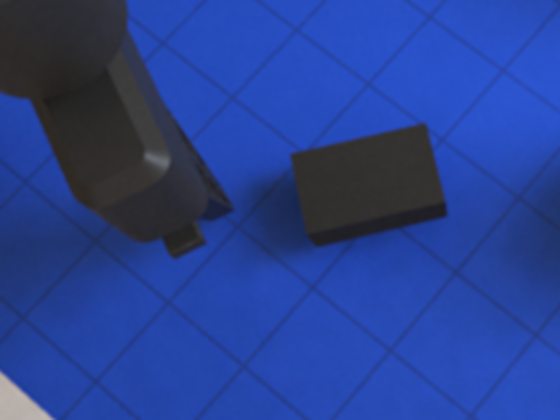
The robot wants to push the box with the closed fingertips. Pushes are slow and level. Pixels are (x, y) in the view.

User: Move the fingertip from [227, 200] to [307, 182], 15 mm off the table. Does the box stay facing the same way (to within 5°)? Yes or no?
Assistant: Yes
